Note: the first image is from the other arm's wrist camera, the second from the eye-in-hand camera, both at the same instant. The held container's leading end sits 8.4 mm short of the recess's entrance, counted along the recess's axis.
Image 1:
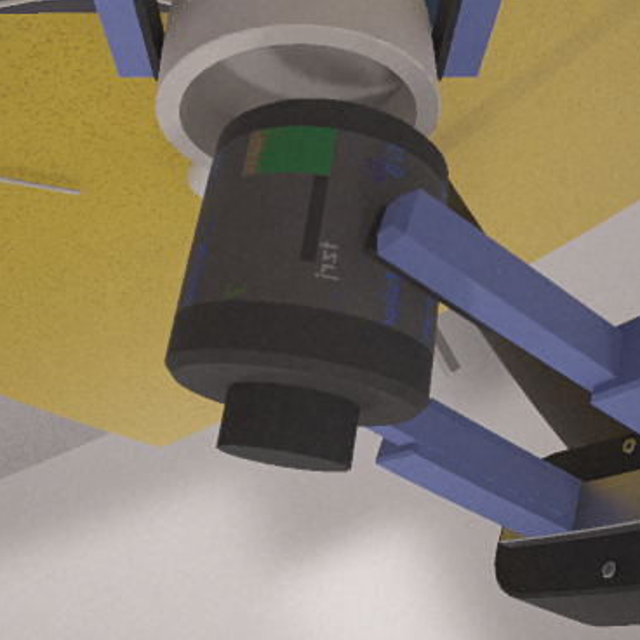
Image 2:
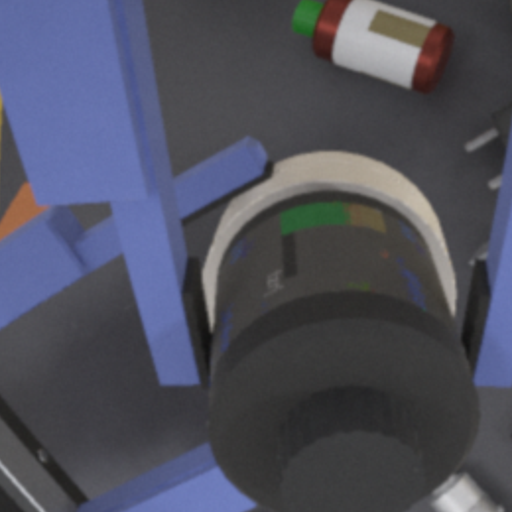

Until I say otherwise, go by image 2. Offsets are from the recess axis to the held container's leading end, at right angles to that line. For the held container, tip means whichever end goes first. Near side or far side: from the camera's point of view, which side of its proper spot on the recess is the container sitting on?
Near side
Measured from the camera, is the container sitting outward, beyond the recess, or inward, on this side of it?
Inward
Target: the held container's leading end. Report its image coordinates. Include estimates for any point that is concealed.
(325, 284)
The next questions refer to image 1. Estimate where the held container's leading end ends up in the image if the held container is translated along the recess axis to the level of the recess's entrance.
(332, 129)
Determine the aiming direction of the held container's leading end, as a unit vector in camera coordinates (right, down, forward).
[0.16, -0.85, 0.51]
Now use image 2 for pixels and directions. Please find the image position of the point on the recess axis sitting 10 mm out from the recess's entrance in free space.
(327, 319)
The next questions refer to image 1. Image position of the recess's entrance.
(297, 120)
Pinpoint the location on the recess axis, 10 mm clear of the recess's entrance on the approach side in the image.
(297, 158)
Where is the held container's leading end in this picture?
(332, 161)
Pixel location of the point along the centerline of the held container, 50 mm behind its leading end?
(296, 381)
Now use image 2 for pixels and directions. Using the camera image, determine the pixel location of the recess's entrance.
(328, 301)
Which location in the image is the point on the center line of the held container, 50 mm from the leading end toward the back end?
(344, 425)
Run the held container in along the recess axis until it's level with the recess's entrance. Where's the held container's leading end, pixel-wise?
(326, 270)
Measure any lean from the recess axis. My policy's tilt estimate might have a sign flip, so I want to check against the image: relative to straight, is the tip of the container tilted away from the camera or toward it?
The tip is tilted toward the camera.
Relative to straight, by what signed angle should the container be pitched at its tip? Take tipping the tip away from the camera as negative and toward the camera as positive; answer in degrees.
-8°
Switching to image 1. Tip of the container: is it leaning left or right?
Right.
